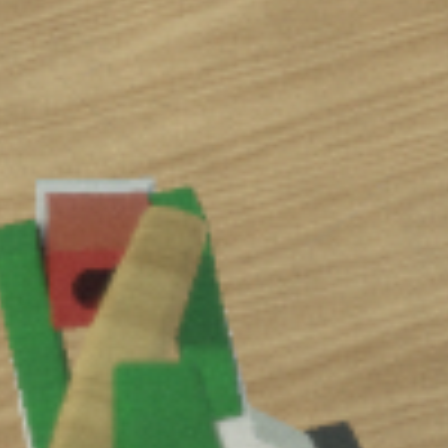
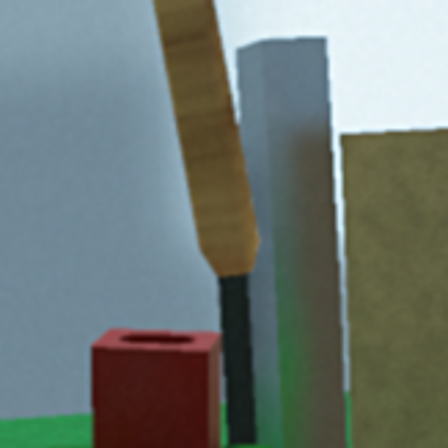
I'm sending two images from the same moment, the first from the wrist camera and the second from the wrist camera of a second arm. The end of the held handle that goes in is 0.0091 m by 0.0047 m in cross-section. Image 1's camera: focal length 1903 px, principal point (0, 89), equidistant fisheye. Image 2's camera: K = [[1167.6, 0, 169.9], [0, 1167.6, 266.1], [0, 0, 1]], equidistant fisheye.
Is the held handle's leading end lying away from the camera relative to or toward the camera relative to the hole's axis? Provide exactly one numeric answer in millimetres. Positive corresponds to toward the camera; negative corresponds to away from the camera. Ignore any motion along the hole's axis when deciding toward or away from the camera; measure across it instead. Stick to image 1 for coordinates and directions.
+8.8
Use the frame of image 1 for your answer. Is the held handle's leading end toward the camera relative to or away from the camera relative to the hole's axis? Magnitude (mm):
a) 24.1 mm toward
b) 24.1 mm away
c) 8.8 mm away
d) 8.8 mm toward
d
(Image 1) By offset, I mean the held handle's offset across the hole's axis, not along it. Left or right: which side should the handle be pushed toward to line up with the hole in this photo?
left
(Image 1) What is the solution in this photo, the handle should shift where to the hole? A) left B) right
A
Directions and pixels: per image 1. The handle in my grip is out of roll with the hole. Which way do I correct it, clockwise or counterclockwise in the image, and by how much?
Counterclockwise, by 14.8°.
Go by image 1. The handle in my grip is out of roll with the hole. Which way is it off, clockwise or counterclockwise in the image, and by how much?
Clockwise, by 14.8°.
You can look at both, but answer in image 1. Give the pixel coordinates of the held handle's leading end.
(176, 219)
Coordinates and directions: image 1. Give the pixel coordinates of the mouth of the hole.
(108, 288)
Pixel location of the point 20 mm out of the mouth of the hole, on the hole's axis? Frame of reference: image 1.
(117, 329)
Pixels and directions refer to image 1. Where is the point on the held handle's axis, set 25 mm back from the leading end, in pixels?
(158, 267)
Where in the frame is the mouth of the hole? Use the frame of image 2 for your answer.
(157, 339)
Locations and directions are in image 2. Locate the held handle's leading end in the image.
(234, 273)
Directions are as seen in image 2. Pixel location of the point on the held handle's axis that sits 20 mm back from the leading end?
(208, 135)
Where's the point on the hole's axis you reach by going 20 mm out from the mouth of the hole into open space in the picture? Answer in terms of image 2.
(156, 191)
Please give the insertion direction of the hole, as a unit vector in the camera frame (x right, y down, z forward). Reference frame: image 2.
[0.01, 0.99, 0.16]
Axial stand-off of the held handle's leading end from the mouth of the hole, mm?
7.4 mm
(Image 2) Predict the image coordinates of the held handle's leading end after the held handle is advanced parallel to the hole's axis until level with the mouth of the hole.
(234, 323)
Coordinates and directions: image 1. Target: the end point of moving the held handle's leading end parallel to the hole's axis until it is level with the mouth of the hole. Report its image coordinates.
(171, 207)
